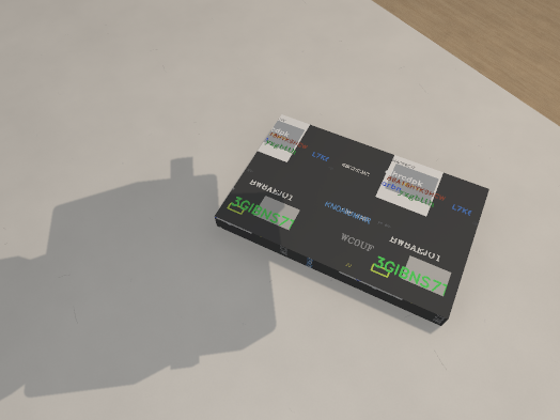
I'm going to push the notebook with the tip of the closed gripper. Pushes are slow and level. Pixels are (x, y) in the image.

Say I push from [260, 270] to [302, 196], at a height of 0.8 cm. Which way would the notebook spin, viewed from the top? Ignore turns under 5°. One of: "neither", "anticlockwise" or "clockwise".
clockwise
